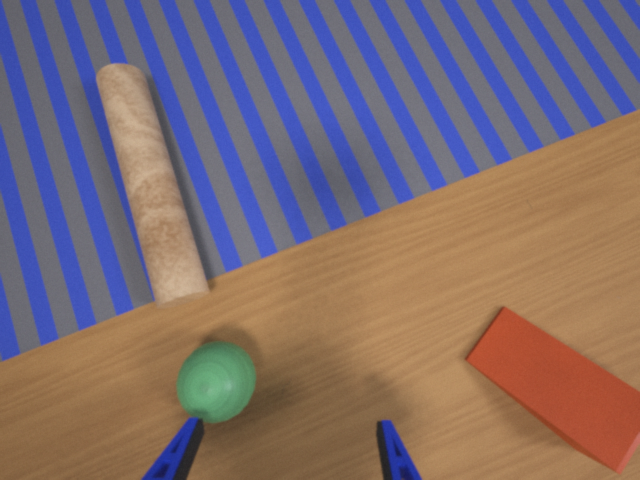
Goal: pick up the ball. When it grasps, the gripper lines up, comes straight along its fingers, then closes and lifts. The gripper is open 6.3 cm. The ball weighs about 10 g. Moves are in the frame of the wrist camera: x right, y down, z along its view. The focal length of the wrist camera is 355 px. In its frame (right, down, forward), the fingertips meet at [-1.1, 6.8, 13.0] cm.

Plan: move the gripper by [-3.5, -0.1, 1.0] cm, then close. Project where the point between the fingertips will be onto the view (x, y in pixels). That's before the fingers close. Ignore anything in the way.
[204, 411]

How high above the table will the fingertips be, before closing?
2.4 cm

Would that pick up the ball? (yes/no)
no
